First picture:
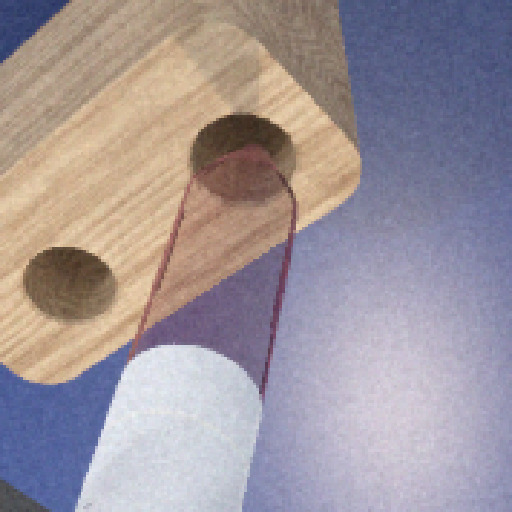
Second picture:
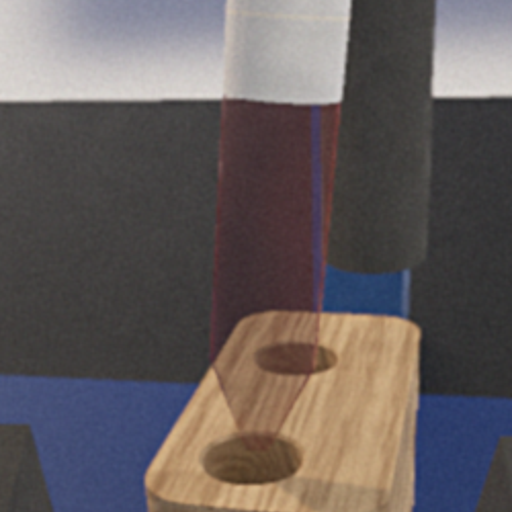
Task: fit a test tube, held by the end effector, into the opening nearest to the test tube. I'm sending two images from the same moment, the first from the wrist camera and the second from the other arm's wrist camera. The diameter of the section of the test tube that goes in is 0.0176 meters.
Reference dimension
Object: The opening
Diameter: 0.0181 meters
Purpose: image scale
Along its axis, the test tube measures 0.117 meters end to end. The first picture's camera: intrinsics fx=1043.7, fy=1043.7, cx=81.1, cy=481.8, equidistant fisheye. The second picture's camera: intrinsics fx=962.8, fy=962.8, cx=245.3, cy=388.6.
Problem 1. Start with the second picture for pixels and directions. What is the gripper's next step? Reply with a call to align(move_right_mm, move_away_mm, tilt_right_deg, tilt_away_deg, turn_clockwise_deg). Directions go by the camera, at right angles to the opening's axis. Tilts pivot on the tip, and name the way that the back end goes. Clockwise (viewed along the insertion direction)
align(-0.8, 4.4, -6, -3, 0)
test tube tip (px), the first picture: [254, 155]
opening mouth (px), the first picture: [243, 161]
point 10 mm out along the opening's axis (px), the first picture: [242, 193]
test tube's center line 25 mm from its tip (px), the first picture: [231, 242]
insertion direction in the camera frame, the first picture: [0.14, -0.76, 0.64]
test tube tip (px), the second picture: [256, 446]
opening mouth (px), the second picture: [252, 456]
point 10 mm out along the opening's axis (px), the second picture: [250, 407]
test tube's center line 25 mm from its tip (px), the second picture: [266, 308]
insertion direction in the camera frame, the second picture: [0.04, 0.90, 0.44]
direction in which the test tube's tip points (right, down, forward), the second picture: [-0.06, 0.92, 0.39]
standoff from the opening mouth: 0.5 cm
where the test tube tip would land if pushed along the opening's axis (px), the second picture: [257, 469]
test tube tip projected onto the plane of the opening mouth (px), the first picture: [254, 141]
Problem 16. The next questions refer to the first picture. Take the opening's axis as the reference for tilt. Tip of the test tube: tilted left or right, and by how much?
Right by 7°
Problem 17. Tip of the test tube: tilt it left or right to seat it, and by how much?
Left by 7°
